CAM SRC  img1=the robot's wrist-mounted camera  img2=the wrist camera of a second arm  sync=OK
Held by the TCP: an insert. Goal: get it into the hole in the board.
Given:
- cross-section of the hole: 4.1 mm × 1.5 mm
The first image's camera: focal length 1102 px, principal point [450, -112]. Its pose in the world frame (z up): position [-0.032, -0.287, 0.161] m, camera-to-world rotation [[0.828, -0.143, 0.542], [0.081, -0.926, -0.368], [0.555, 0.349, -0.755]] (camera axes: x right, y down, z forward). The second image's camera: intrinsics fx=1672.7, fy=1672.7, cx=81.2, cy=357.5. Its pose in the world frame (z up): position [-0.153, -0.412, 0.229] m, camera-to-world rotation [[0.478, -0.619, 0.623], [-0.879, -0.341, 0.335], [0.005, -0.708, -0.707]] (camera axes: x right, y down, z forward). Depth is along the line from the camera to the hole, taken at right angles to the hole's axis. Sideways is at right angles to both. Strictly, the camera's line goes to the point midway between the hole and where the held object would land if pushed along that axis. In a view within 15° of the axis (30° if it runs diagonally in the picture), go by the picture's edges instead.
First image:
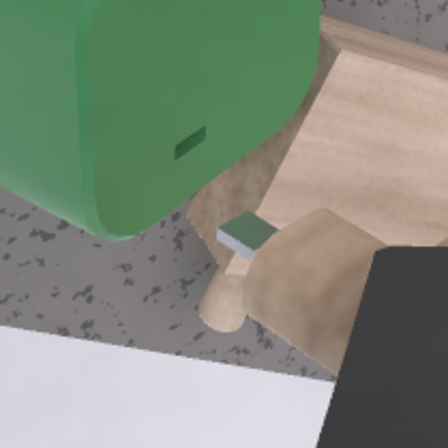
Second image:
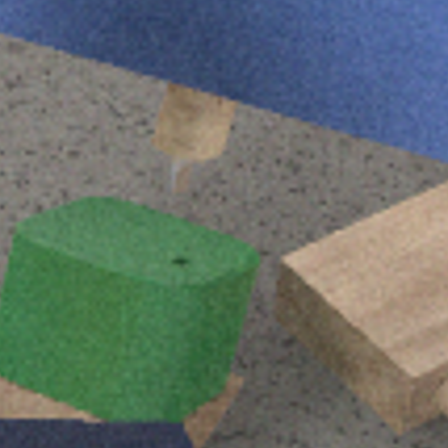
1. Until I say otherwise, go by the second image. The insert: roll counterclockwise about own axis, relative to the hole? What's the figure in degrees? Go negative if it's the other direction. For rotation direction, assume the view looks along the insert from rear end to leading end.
-9

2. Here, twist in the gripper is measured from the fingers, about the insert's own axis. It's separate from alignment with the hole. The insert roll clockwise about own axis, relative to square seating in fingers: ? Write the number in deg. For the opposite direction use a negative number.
16

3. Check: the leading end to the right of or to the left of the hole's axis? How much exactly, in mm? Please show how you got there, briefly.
Leading end at [174, 190], hole at [181, 261]
Gap along the axis ≈ 10.7 mm
Pushed straight in, it lands at [154, 269]
Its miss has a component of 23.6 px left
Scale that way ≈ 7.7 px/mm
Offset = 23.6 / 7.7 = 3.1 mm
So: 3.1 mm left

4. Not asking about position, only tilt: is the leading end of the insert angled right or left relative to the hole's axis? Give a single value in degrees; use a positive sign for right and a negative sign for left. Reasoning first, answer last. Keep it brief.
Leading end at [174, 190]
10 mm back along its center line: [195, 116]
If it were straight, that would be at [194, 114]
The difference has a component of 2.3 px right
At about 8.1 px/mm, that's 2.3 / 8.1 = 0.3 mm
Its rear end leans asin(0.3 / 10) = 2° that way, so its leading end points left
So: -2

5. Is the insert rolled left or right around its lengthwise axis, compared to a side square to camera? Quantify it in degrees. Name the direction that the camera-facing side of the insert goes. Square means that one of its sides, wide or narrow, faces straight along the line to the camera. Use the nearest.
Unclear from this view: somewhere between 64° left and 4° right. A closer look or another angle would help.

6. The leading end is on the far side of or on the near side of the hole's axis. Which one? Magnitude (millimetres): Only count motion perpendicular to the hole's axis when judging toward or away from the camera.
6.6 mm to the near side

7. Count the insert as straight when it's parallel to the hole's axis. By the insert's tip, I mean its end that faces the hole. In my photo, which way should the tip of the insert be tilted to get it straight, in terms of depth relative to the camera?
Toward the camera

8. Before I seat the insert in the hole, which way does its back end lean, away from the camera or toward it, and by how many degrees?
Toward the camera, by 6 degrees.
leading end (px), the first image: [232, 224]
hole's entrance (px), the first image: [190, 142]
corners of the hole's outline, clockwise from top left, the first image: [174, 146], [205, 124], [205, 139], [174, 161]
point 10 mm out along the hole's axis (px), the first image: [280, 183]
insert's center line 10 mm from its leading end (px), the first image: [329, 286]
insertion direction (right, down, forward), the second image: [-0.22, 0.91, 0.35]
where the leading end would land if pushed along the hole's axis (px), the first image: [131, 175]
